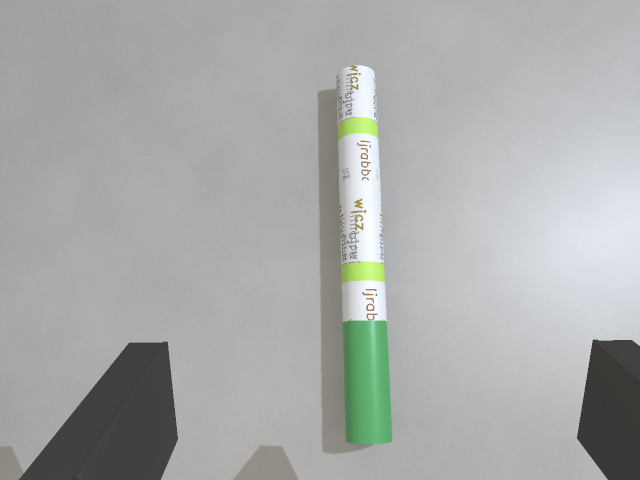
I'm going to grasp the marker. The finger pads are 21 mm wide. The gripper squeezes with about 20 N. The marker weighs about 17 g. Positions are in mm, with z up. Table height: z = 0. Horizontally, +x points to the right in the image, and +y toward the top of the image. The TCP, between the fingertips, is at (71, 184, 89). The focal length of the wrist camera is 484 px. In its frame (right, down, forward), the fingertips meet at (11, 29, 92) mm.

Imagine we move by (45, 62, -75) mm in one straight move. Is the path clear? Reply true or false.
false

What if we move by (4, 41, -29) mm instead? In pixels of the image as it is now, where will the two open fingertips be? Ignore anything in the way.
(230, 224) and (520, 222)

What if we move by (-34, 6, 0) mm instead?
(1, 360) and (405, 359)

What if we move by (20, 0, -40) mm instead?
(290, 382) and (580, 381)

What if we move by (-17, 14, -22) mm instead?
(134, 327) and (456, 325)
